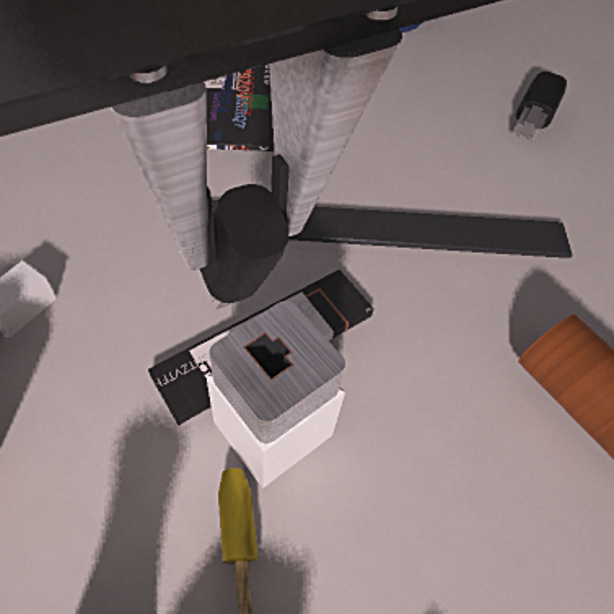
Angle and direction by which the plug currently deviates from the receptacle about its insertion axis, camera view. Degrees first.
11.8° clockwise

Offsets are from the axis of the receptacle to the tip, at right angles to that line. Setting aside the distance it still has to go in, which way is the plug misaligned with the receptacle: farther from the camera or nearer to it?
Farther

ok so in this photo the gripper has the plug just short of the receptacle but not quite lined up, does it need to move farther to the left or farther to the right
farther to the right

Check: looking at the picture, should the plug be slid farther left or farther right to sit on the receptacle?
Farther right

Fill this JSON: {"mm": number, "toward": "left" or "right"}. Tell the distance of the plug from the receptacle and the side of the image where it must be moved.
{"mm": 12.9, "toward": "right"}

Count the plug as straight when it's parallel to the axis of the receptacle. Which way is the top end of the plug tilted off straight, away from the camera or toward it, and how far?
Toward the camera, 17.7 degrees

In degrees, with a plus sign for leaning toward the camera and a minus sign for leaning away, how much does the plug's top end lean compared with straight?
+17.7°

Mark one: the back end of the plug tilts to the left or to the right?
right

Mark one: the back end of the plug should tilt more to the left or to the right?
left

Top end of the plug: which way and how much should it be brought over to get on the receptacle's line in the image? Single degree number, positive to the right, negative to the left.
-12.1°
